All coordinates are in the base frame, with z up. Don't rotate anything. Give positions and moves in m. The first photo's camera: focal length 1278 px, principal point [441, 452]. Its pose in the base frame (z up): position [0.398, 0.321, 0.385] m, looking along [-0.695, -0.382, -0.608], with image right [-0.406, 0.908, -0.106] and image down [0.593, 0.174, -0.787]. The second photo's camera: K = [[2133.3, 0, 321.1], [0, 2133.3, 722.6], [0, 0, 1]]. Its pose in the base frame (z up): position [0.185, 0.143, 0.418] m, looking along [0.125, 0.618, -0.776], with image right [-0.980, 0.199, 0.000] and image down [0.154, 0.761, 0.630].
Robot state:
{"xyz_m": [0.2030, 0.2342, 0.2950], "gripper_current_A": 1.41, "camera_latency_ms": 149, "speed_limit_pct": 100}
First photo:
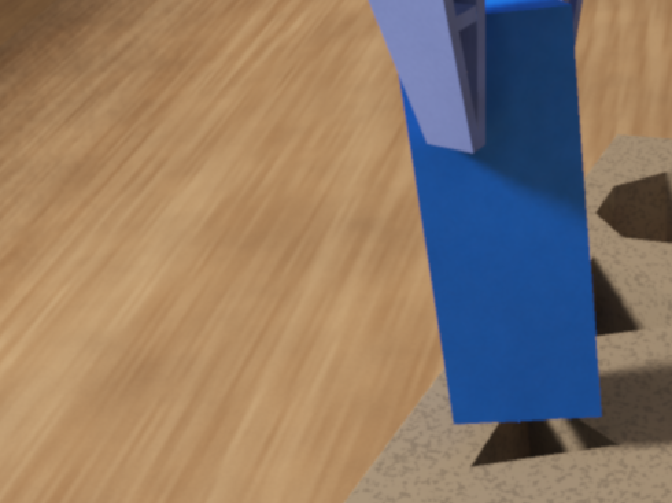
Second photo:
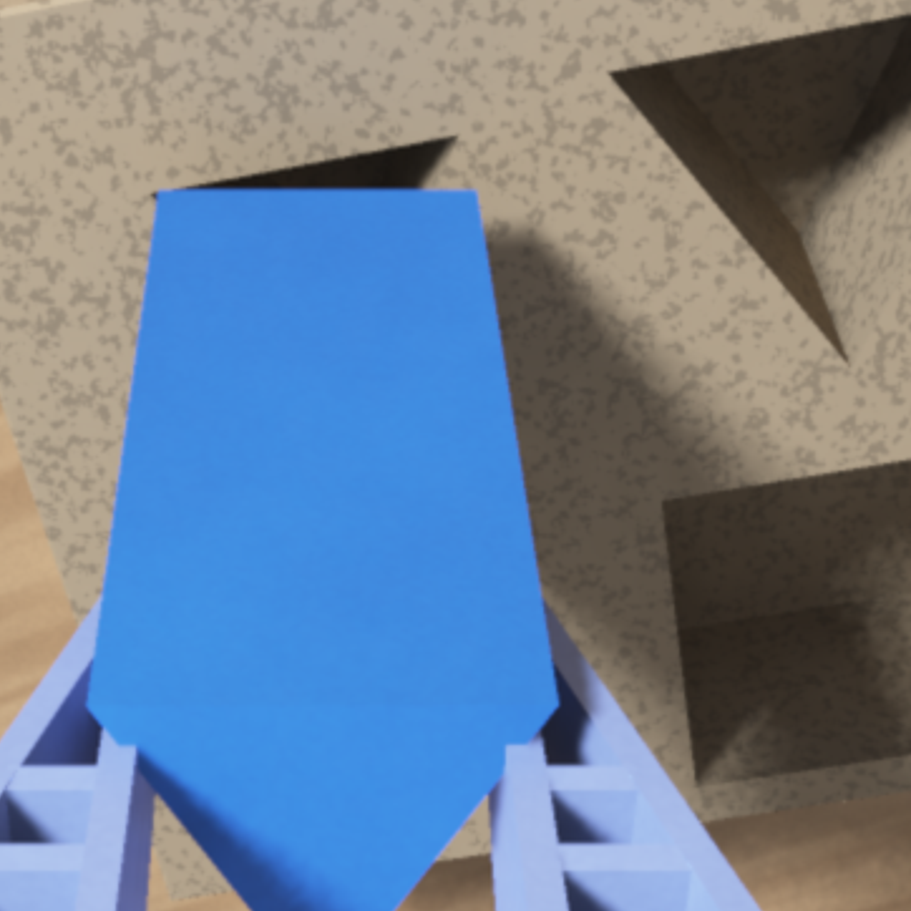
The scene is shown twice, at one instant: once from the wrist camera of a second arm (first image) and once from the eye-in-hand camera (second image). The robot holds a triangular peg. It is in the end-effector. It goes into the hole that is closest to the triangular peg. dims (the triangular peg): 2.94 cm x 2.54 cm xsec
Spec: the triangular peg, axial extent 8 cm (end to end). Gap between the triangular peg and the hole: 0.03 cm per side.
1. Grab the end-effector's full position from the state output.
[0.2030, 0.2342, 0.2950]
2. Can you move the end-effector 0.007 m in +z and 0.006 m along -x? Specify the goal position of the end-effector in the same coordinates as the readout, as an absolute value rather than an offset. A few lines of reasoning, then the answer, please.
Now at [0.2030, 0.2342, 0.2950]
Move by [-0.0060, 0.0000, 0.0070]
x: 0.2030 - 0.0060 = 0.1970
y: 0.2342 + 0.0000 = 0.2342
z: 0.2950 + 0.0070 = 0.3020
Final answer: [0.1970, 0.2342, 0.3020]
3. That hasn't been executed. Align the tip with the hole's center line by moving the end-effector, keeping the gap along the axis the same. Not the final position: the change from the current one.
[0.0000, 0.0013, 0.0000]
